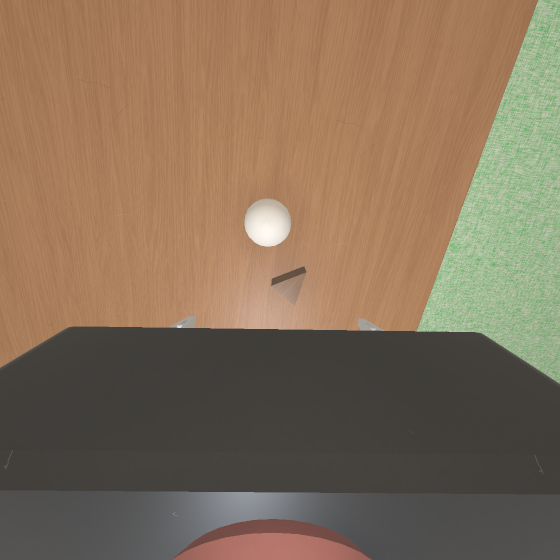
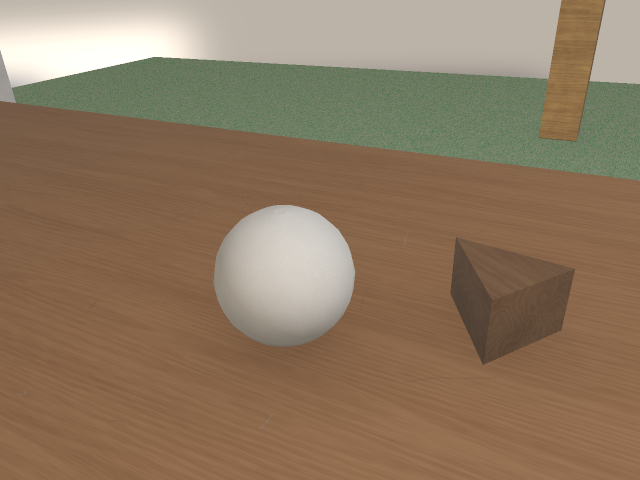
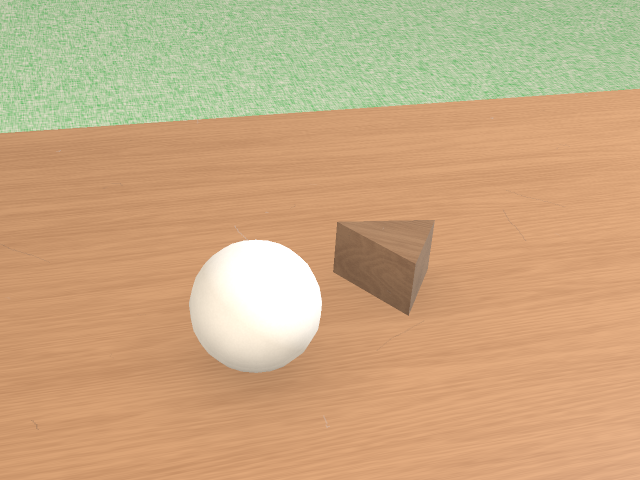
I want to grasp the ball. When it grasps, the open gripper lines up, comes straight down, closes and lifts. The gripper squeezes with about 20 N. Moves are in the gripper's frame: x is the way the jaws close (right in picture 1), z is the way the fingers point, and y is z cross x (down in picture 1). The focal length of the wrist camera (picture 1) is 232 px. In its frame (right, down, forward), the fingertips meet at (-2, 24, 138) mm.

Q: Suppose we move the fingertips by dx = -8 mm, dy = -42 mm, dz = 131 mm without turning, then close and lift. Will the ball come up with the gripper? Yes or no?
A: Yes
